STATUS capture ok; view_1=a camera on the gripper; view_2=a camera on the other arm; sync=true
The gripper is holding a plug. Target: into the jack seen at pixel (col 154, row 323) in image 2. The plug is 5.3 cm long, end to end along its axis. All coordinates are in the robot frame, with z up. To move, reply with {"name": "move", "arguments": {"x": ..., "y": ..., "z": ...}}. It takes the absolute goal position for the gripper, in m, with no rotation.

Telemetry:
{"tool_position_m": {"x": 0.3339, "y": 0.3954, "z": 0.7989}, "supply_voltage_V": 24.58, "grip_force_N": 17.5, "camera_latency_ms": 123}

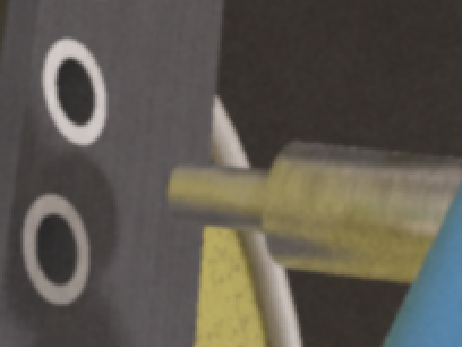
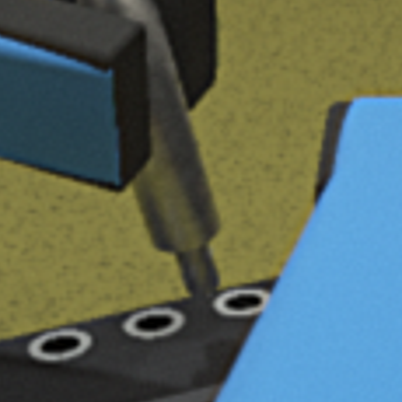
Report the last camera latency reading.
123 ms
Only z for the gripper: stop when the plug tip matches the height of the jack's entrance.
{"name": "move", "arguments": {"x": 0.3339, "y": 0.3954, "z": 0.7921}}
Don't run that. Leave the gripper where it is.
{"name": "move", "arguments": {"x": 0.3339, "y": 0.3954, "z": 0.7989}}
